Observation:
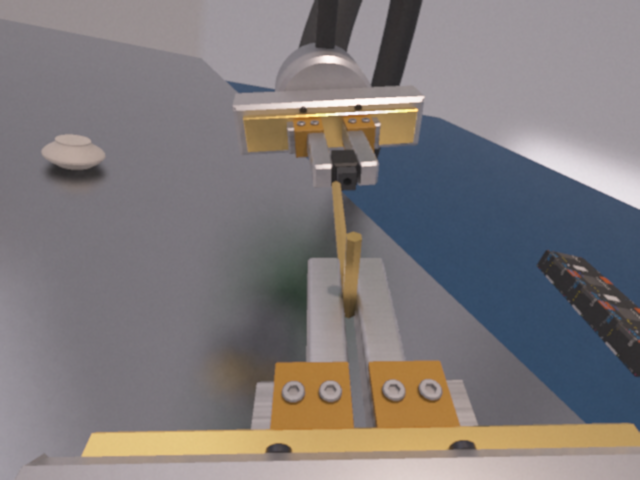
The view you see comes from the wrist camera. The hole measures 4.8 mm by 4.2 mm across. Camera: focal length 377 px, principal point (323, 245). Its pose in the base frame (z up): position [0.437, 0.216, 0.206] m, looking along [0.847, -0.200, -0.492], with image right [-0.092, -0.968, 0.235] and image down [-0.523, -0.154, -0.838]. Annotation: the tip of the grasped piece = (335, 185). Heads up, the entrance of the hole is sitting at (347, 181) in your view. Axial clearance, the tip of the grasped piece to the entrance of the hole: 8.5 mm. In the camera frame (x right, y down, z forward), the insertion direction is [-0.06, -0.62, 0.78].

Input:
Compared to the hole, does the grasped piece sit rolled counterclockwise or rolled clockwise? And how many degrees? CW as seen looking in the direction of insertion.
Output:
Hard to tell from this view: somewhere between 19° clockwise and 11° counterclockwise. I'd look again from closer, or from another side.
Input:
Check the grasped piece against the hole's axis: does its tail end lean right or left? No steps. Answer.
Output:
left
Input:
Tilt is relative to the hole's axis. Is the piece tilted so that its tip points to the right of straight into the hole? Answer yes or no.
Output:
yes
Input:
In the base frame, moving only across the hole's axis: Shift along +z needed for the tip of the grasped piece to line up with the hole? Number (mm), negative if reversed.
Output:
-1.5
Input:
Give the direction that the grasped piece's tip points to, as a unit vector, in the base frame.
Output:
[0.99, -0.04, 0.12]
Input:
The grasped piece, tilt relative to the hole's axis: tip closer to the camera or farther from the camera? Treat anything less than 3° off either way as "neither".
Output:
neither
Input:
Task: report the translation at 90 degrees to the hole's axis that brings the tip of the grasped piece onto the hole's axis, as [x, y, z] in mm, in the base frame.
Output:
[0.2, -6.9, -1.5]
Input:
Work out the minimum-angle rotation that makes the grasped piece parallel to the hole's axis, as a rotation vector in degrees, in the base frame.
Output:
[0, 0, 2]
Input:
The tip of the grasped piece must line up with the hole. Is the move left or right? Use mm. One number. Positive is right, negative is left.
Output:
5.5
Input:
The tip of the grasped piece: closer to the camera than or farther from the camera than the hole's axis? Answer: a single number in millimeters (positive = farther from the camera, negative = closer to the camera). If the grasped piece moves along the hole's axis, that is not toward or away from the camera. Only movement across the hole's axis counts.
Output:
-4.4
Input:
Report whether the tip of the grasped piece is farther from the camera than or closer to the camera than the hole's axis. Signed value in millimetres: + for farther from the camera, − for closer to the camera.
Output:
-4.4
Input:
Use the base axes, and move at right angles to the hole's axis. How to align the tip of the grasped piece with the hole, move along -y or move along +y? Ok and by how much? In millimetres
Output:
-y, 6.9 mm
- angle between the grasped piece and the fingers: 0°
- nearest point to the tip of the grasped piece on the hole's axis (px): (349, 190)
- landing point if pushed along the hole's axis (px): (334, 176)
